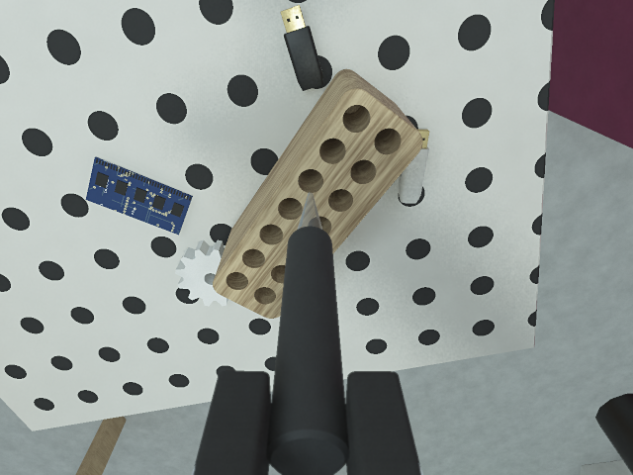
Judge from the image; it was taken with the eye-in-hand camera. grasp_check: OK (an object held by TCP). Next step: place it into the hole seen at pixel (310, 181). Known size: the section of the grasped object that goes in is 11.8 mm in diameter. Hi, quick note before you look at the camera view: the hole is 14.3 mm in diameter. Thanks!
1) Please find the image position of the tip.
(310,194)
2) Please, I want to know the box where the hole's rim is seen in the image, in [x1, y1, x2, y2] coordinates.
[297, 169, 323, 193]
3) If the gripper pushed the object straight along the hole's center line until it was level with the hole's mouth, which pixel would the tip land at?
(310,160)
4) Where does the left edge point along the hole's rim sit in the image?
(297,181)
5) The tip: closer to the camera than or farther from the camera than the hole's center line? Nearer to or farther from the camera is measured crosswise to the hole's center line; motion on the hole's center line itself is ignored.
closer
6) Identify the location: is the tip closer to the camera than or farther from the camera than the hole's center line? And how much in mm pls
closer, 12 mm
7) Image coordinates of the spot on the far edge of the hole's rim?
(310,193)
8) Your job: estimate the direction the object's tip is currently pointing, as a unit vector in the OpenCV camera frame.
[-0.01, -0.50, 0.86]
